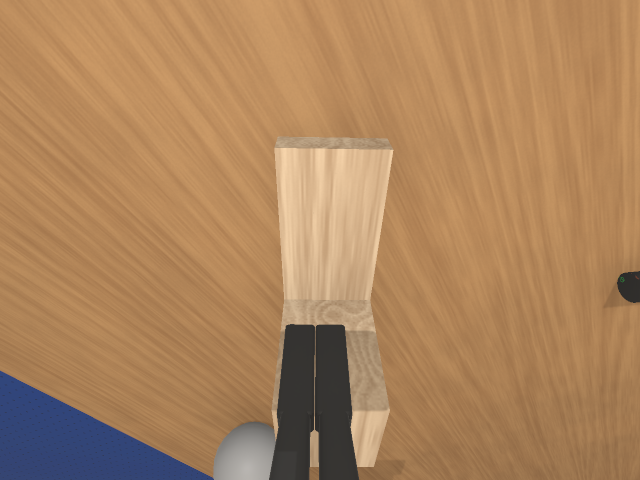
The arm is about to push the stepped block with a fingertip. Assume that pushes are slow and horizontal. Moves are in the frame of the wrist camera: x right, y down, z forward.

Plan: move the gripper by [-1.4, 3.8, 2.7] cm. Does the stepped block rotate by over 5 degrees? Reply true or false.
true

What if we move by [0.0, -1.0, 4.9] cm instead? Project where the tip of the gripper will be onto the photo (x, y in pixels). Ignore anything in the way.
[316, 282]

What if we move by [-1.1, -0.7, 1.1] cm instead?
[285, 305]
